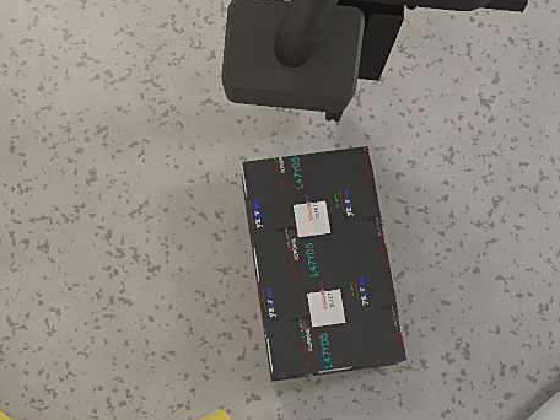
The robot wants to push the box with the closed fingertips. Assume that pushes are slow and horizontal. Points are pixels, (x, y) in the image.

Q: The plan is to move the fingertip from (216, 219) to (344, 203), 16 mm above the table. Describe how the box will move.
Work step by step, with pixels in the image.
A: In the image, it goes mostly right.
The center of mass is at (319, 264).
The push's line passes above the center of mass.
Pushing right, above the center of mass, turns it clockwise.
Answer: It slides, and turns clockwise by about 40° (seen from above).
